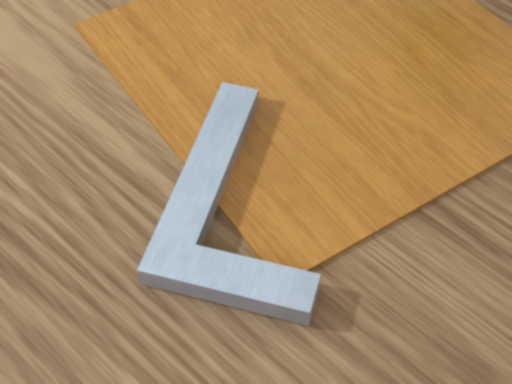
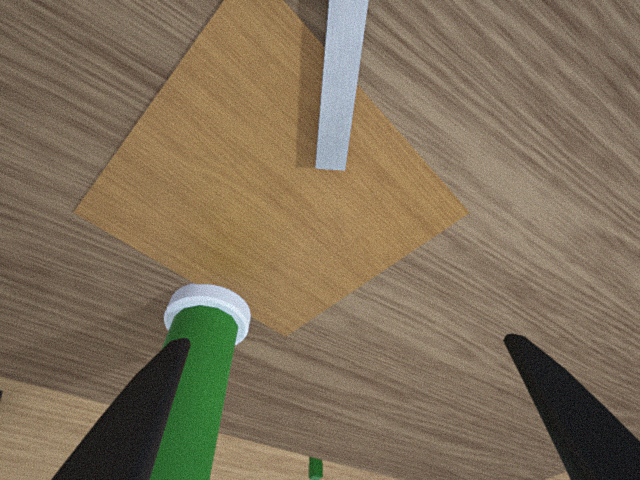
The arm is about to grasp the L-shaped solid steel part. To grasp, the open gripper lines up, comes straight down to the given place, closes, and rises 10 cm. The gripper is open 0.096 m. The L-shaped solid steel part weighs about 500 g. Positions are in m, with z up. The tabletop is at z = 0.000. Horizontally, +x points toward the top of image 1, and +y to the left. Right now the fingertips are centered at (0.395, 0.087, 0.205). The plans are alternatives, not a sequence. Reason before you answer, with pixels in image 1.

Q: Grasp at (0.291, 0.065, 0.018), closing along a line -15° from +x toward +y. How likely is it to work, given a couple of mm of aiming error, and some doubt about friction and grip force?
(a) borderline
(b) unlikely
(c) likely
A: Open fingertips: (246, 358) and (292, 202)
Their height above the table: 0.018 m
Way in: clear.
Between the pads: nothing. They close 0.005 m short of it.
Answer: b

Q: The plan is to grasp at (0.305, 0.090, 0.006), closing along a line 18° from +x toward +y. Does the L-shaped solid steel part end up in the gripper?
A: Open fingertips: (198, 197) and (251, 342)
Their height above the table: 0.006 m
Way in: a finger hits the L-shaped solid steel part at (200, 188).
Answer: No.

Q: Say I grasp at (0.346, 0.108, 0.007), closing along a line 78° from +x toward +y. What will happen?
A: Open fingertips: (111, 189) and (277, 218)
Their height above the table: 0.007 m
Way in: clear.
The fingers overlap it by 0.006 m from their tips.
Width at the pads: 0.023 m
Once gripped, the pads press on it head-on.
Weight: about 500 g
Center of mass: (217, 209), 0.013 m horizontally from the middle of where it's gripped
The pads can hold that.
Answer: It's held firmly, and lifts cleanly.

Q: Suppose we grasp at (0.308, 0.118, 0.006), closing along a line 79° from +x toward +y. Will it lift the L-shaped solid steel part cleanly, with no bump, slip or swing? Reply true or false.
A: Open fingertips: (85, 245) and (260, 275)
Their height above the table: 0.006 m
Way in: a finger hits the L-shaped solid steel part at (261, 271).
Answer: false

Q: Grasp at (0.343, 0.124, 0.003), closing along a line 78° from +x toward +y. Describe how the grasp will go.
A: Open fingertips: (83, 196) and (248, 225)
Their height above the table: 0.003 m
Way in: clear.
The fingers overlap it by 0.010 m from their tips.
Width at the pads: 0.023 m
Once gripped, the pads press on it about 5° from head-on.
Weight: about 500 g
Center of mass: (217, 209), 0.015 m horizontally from the middle of where it's gripped
The pads can hold that.
Answer: It's held firmly, and lifts cleanly.

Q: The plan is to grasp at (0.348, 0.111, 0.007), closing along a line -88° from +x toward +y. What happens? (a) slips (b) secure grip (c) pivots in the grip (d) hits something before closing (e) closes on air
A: Open fingertips: (101, 202) and (273, 198)
Their height above the table: 0.007 m
Way in: clear.
The fingers overlap it by 0.006 m from their tips.
Width at the pads: 0.024 m
Once gripped, the pads press on it about 15° from head-on.
Weight: about 500 g
Center of mass: (217, 209), 0.014 m horizontally from the middle of where it's gripped
The pads can hold that.
Answer: b
